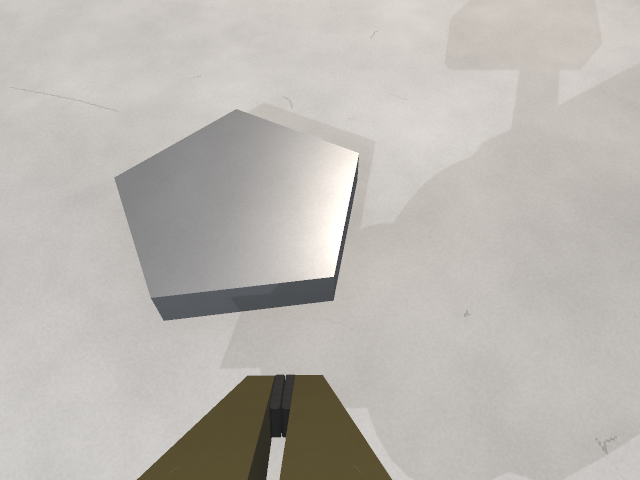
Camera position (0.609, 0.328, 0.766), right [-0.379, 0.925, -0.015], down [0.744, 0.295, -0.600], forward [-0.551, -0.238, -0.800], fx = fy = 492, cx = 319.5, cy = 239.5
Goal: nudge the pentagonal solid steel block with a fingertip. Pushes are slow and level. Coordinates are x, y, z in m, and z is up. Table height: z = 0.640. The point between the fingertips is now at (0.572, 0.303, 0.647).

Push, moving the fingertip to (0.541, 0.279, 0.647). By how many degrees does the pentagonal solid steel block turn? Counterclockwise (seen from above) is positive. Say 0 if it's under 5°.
0
